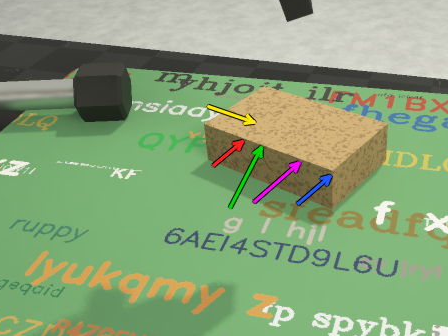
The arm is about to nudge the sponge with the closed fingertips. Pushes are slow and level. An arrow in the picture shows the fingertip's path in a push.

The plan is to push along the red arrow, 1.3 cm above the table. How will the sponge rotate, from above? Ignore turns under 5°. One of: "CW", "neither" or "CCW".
CW

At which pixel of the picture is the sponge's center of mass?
(295, 142)

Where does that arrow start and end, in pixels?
From (213, 165) to (242, 141)
